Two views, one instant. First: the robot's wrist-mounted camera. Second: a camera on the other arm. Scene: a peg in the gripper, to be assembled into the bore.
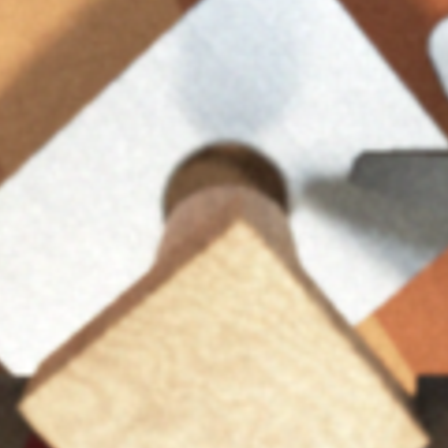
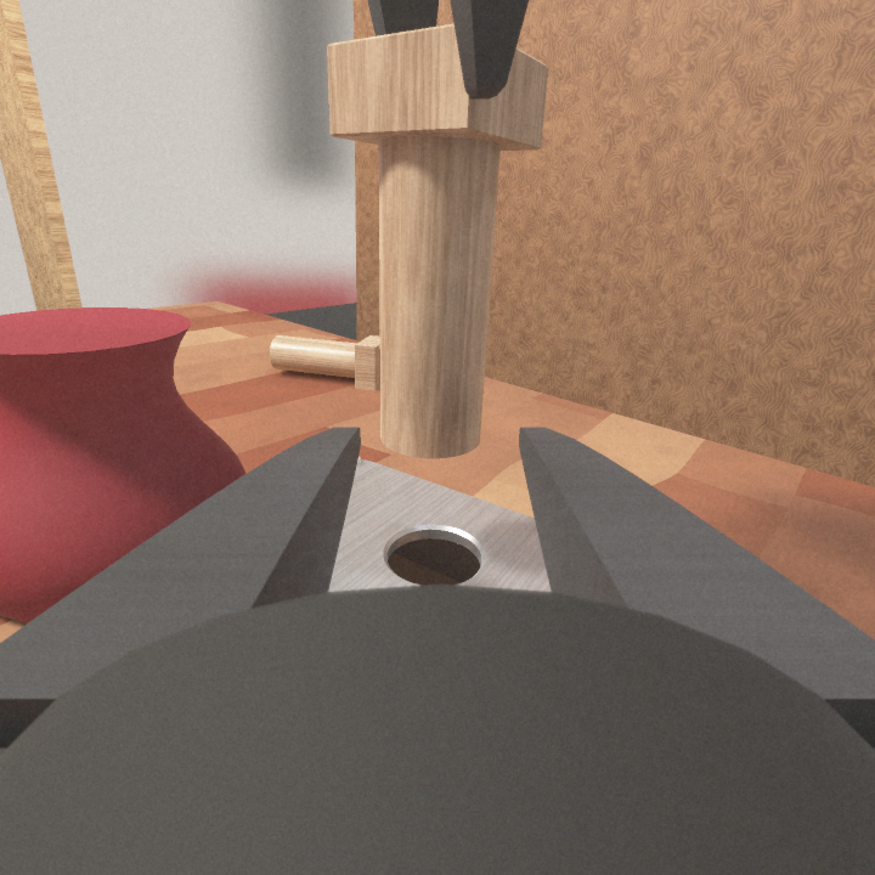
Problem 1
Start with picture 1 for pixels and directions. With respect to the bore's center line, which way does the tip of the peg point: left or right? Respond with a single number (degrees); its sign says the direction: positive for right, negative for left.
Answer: 0
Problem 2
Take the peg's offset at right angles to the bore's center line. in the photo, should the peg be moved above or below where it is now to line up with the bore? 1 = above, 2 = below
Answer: 1
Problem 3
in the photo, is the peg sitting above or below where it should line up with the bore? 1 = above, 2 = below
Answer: 2
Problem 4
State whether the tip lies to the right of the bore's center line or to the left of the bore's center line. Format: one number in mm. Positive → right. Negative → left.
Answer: 0
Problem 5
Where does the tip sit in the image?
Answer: (227, 255)
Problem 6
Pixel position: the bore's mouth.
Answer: (226, 207)
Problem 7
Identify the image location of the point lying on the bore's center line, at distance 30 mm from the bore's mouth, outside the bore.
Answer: (226, 231)
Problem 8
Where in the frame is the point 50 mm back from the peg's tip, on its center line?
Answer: (225, 328)
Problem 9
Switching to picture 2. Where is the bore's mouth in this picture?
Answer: (434, 552)
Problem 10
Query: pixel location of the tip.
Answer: (430, 437)
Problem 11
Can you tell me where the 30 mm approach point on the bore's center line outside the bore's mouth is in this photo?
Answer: (439, 464)
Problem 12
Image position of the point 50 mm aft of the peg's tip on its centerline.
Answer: (436, 245)
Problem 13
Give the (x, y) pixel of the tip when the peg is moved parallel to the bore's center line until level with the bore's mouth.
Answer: (425, 554)
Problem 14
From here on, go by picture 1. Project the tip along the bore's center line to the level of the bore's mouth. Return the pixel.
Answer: (227, 220)
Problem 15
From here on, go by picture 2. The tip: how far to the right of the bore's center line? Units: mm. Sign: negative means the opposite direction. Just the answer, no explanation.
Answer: -3
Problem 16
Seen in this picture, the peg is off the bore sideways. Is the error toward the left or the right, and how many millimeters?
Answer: Toward the left, 3 mm
